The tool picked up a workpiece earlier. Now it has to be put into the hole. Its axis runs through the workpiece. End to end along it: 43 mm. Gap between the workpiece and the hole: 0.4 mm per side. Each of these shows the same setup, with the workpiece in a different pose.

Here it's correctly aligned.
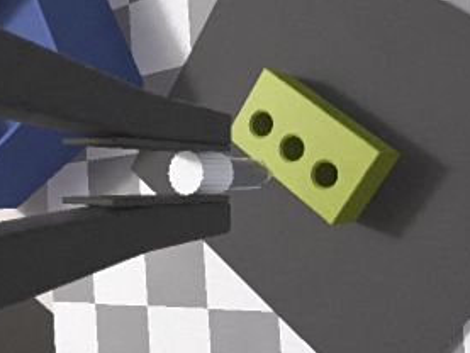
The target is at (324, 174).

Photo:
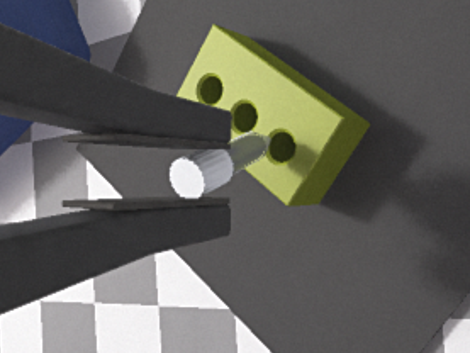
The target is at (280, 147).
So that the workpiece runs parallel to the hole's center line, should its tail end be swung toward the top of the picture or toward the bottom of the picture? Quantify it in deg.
up, 18°
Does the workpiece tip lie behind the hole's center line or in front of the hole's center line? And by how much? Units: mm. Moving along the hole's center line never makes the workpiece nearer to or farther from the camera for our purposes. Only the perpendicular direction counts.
behind, 3.4 mm
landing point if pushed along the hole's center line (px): (272, 139)

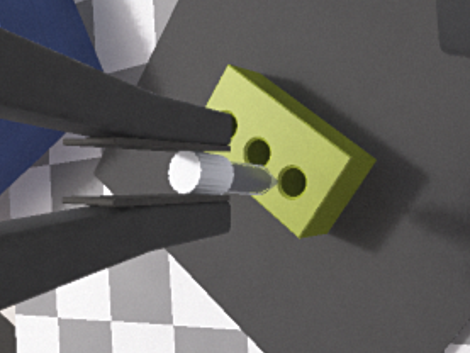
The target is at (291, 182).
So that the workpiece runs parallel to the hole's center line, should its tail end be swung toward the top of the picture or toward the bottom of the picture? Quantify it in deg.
down, 4°
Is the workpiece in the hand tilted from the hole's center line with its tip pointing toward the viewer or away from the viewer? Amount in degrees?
toward, 3°
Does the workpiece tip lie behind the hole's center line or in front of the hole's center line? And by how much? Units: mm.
in front, 1.8 mm
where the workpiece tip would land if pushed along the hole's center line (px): (296, 182)

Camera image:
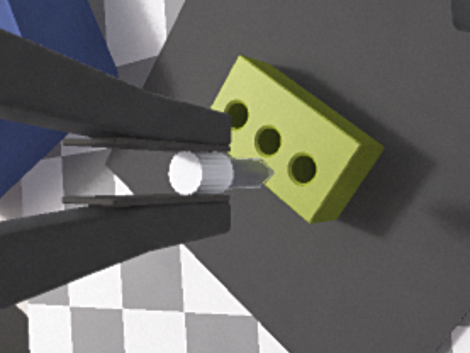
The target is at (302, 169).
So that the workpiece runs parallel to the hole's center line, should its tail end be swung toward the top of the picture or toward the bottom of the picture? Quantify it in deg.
0°
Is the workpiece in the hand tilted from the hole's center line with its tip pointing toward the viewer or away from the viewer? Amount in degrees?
toward, 1°
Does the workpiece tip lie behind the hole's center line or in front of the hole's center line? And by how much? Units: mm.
in front, 0.1 mm
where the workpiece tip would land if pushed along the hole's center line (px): (302, 173)

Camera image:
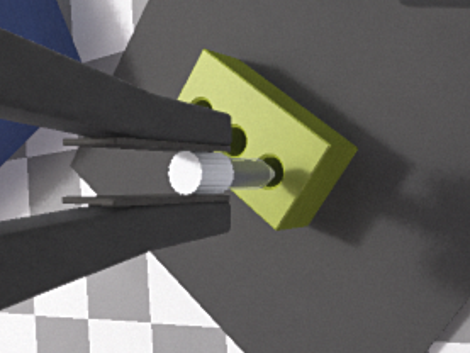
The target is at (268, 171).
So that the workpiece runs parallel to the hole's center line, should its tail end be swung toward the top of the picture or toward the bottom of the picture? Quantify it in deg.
0°
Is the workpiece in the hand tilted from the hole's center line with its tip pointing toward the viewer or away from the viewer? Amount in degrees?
toward, 2°
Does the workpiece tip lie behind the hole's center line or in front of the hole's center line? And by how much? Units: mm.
in front, 2.2 mm
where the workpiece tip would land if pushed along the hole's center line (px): (274, 174)

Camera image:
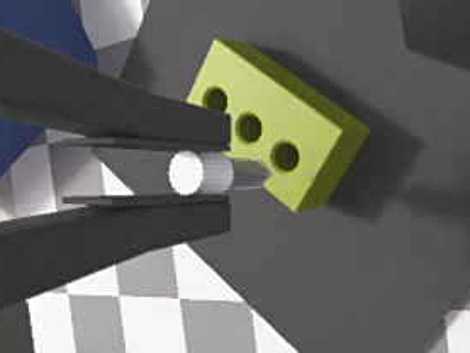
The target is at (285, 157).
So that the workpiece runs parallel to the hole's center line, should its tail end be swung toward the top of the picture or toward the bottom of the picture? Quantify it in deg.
down, 5°
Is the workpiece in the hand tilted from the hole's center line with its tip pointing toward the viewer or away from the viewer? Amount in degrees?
away, 2°
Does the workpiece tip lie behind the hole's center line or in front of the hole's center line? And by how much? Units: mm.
in front, 0.2 mm
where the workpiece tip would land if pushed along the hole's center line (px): (287, 171)

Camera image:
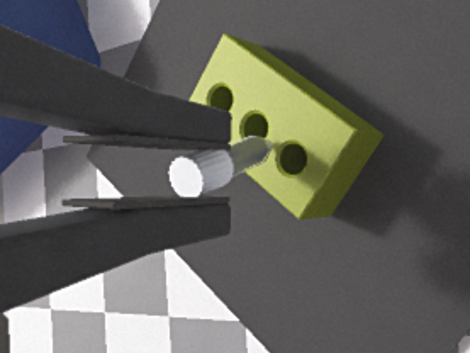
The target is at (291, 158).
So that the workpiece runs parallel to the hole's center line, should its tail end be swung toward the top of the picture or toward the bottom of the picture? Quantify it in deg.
up, 15°
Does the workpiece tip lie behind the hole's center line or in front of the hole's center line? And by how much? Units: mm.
behind, 7.7 mm
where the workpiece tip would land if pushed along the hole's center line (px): (272, 144)

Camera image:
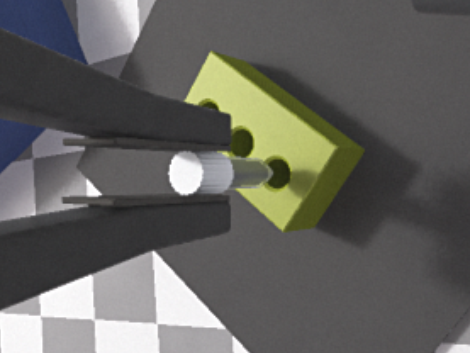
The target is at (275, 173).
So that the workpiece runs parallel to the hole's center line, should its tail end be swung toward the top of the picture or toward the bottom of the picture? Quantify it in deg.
0°
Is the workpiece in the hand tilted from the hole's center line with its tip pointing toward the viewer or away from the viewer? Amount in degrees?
0°
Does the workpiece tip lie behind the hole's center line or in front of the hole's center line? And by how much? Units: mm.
behind, 0.3 mm
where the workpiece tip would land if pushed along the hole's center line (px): (275, 173)
